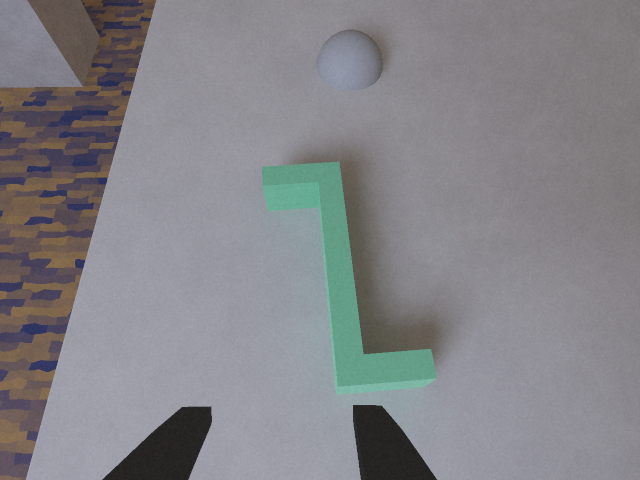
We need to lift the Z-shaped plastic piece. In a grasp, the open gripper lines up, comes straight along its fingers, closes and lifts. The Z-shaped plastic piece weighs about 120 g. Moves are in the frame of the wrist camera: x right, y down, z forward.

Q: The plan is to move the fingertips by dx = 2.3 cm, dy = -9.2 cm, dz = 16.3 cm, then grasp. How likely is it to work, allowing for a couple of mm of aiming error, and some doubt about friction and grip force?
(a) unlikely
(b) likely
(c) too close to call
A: a

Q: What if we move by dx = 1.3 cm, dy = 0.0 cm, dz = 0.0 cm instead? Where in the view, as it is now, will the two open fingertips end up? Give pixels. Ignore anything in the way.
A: (263, 413) and (404, 412)

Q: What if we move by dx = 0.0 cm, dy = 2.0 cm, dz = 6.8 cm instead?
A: (252, 394) and (340, 393)

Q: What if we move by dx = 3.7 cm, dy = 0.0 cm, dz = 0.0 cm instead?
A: (352, 413) and (493, 412)

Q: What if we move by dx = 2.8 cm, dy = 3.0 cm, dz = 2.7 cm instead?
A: (320, 471) and (433, 470)

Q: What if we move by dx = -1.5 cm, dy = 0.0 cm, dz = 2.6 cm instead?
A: (185, 381) and (299, 380)

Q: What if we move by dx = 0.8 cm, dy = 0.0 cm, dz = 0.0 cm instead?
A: (243, 413) and (385, 412)

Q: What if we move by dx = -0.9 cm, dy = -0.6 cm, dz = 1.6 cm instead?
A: (194, 372) and (317, 371)
